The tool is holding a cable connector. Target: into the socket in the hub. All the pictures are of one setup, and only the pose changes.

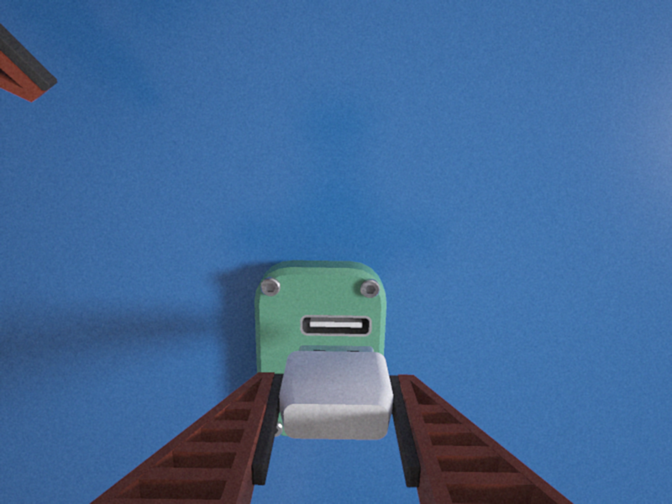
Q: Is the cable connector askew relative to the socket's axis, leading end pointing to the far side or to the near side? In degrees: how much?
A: 0°
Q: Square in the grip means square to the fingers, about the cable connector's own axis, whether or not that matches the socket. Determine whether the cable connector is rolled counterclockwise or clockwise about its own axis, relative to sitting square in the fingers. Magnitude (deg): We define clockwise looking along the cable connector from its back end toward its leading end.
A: 0°
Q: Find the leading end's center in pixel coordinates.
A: (336, 353)
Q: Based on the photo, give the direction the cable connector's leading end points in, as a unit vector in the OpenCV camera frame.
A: [0.00, -0.27, 0.96]

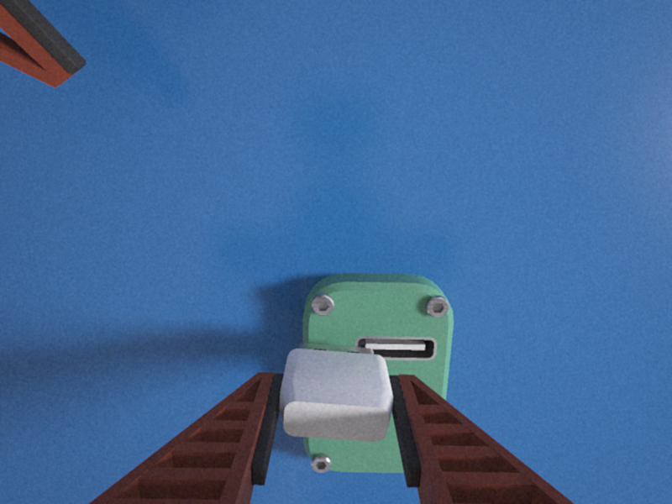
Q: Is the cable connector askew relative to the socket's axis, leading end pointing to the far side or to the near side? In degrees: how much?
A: 0°
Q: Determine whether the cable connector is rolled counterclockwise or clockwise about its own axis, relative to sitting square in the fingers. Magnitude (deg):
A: 4° clockwise
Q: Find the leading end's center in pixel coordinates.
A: (336, 353)
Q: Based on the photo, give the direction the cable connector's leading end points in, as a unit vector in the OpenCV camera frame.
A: [0.00, -0.27, 0.96]
